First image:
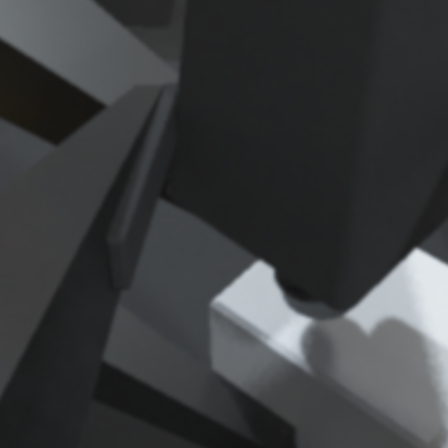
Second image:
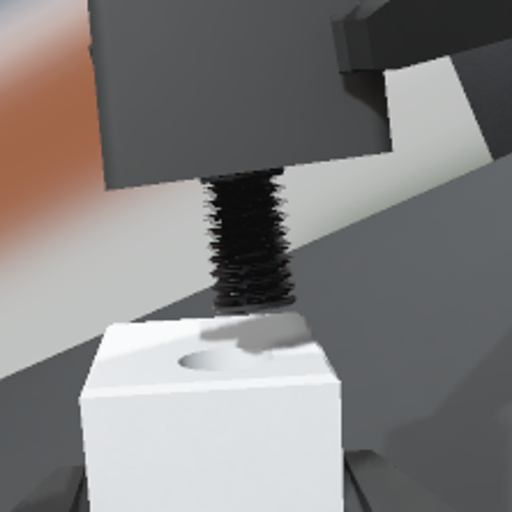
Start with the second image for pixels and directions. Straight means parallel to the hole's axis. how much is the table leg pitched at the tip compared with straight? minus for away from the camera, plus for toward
+3.0°

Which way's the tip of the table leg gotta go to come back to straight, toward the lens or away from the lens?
Away

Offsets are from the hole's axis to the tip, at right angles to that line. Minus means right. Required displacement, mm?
3 mm

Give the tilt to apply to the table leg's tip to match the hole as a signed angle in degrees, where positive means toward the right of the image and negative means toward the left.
-3.1°

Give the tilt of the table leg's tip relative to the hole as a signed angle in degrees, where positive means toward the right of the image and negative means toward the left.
+3.1°
